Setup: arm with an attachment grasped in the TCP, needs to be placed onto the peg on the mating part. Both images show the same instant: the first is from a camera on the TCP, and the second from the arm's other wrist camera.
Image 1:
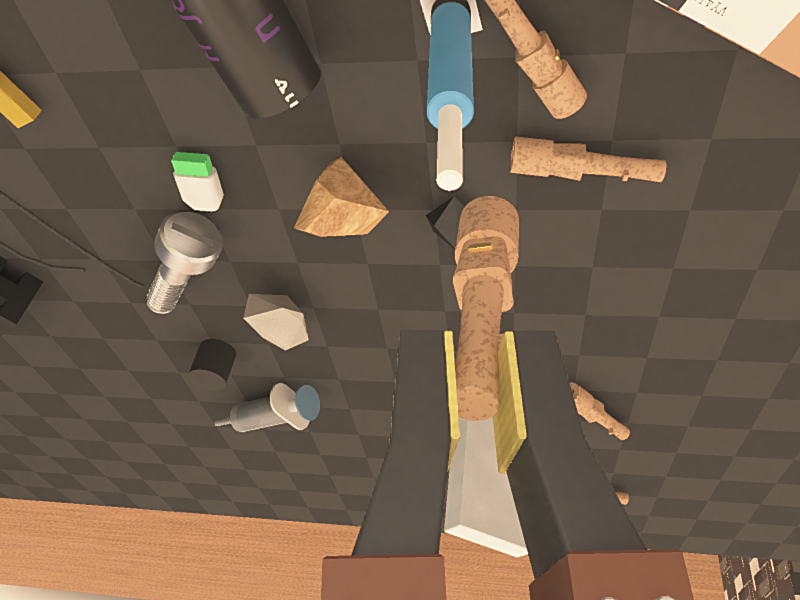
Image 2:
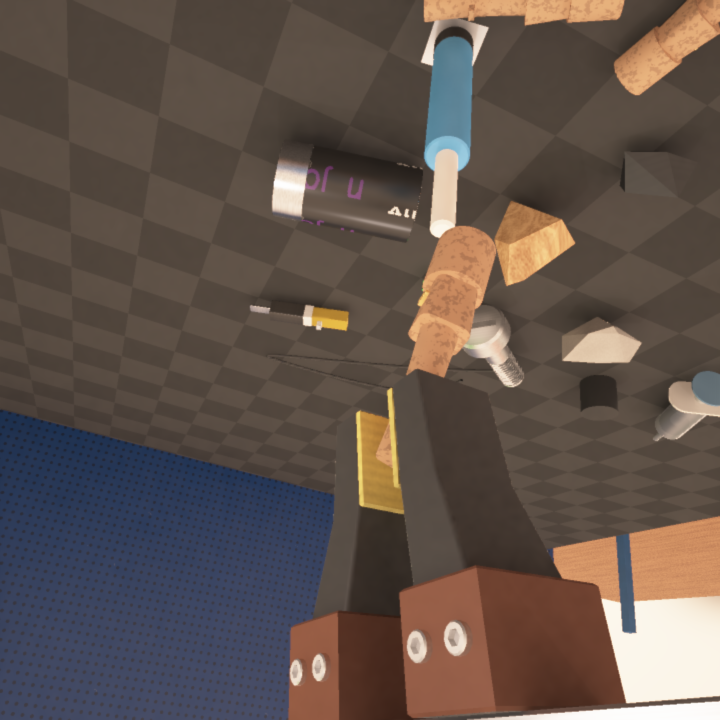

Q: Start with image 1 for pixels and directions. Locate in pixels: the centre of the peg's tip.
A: [449, 182]
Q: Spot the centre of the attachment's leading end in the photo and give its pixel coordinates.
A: [489, 221]
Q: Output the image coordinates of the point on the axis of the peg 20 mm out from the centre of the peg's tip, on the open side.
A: [449, 235]
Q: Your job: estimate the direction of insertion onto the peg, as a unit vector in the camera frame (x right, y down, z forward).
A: [0.04, -0.76, 0.65]
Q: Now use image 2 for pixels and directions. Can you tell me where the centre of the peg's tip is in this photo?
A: [442, 231]
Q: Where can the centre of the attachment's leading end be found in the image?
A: [467, 247]
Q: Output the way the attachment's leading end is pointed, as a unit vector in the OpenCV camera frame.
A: [0.32, -0.79, 0.52]
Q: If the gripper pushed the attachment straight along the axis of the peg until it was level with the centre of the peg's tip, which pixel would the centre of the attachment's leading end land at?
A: [468, 210]
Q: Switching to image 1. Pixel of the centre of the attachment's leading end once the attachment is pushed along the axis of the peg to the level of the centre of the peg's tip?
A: [487, 186]
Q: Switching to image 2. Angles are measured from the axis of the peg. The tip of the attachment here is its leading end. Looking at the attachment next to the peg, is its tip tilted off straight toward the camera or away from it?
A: Its tip is tilted off away from the camera.
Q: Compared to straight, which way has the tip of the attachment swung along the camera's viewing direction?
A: Away from the camera
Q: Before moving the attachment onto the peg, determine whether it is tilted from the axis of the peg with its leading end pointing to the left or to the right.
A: right
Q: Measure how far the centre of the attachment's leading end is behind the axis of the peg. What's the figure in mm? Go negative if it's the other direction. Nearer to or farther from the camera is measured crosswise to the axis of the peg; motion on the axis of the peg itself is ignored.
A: -7.6
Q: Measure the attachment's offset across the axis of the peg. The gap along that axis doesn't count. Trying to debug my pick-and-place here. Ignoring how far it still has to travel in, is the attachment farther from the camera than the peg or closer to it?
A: Closer
